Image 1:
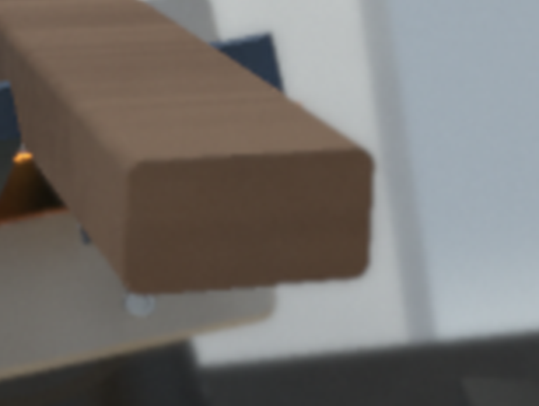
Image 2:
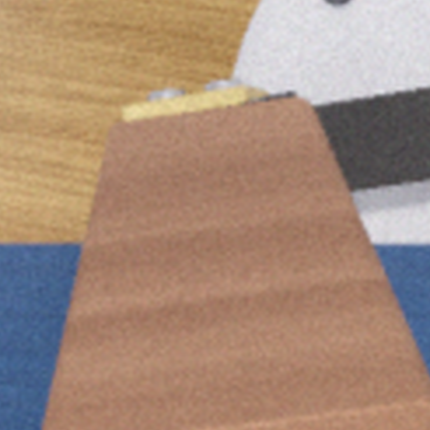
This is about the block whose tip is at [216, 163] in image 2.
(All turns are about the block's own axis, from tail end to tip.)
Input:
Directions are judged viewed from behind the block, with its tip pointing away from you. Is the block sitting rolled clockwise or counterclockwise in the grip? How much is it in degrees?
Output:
counterclockwise, 8°
